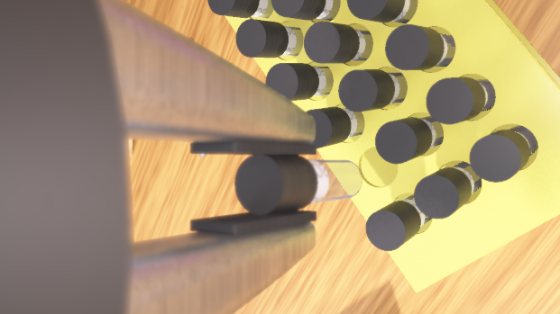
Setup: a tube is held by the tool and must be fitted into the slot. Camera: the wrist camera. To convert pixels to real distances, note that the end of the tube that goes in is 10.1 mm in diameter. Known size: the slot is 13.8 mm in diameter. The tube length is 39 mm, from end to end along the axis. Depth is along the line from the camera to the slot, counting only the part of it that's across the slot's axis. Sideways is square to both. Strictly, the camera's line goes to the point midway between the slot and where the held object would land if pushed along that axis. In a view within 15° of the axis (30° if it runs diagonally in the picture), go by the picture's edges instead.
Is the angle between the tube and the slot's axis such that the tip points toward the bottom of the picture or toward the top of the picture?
Down
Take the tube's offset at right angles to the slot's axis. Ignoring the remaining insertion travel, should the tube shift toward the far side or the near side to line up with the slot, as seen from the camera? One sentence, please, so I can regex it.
It should shift toward the far side.
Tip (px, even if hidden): (346, 179)
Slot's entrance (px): (377, 167)
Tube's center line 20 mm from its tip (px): (306, 181)
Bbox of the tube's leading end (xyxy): [330, 161, 362, 196]
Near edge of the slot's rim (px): (396, 160)
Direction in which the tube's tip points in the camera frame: [0.58, 0.01, 0.81]
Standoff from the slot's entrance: 39.8 mm
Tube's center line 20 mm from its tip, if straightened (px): (307, 194)
